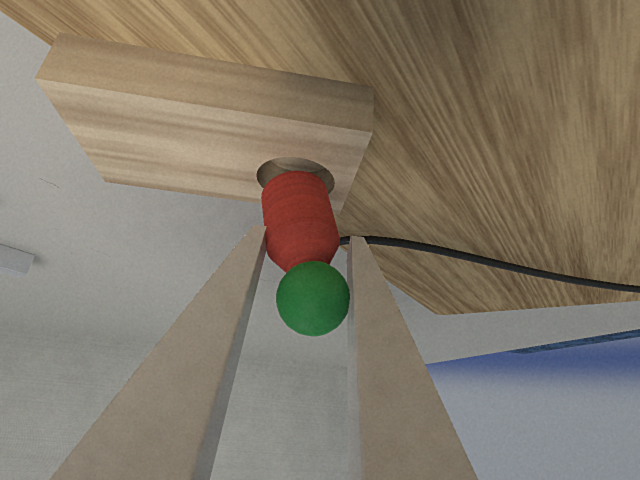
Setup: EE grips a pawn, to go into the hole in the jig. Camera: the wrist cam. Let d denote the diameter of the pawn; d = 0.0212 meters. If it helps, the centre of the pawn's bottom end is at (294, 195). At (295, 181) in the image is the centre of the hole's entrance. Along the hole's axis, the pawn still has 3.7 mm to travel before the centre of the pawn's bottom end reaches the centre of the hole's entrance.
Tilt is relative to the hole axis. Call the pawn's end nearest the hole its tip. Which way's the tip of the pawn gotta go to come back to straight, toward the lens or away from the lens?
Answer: Toward

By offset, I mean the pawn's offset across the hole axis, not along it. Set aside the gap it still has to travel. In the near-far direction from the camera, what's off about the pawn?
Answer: It's too far from the camera.

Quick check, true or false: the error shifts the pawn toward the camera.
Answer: False

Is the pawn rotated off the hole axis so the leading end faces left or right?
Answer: Left

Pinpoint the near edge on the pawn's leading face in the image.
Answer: (295, 170)

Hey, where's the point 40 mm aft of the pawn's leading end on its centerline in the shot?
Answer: (314, 302)

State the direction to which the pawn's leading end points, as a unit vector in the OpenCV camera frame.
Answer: [-0.17, -0.75, 0.63]

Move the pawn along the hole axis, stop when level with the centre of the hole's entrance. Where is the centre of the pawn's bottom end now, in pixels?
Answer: (295, 185)

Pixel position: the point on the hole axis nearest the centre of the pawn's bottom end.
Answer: (294, 190)

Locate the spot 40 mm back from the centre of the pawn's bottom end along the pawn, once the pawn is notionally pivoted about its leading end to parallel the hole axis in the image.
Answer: (279, 319)
